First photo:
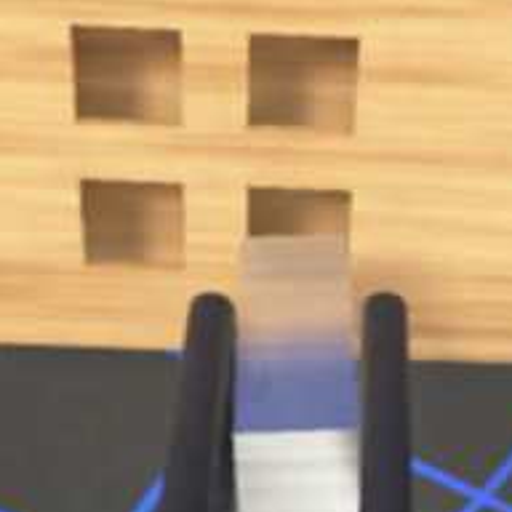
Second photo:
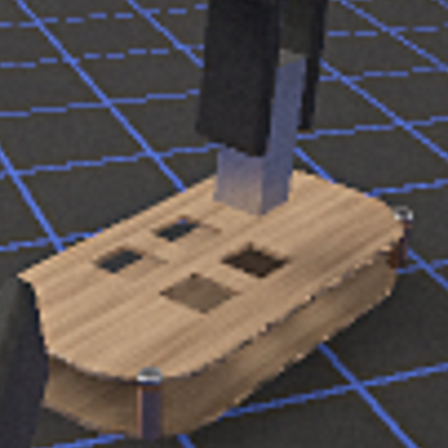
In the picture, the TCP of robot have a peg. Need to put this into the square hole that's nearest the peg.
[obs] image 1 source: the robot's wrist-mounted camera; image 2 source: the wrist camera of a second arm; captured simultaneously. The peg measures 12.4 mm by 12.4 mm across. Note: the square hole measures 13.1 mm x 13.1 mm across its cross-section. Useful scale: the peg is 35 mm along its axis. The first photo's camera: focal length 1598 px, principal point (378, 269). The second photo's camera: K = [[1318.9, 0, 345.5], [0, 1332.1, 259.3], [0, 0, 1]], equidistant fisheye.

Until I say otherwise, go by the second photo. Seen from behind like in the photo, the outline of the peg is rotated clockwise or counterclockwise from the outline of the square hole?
counterclockwise
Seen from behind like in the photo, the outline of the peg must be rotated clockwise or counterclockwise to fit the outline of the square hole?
clockwise
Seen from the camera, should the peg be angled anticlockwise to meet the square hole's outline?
No
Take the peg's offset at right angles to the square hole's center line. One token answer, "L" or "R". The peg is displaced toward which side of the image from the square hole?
L
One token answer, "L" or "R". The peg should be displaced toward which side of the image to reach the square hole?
R
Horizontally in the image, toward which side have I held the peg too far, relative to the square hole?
The left.
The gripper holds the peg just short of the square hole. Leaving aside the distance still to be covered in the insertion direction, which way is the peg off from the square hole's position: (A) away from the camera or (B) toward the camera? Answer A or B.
A
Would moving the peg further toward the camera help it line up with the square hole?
Yes
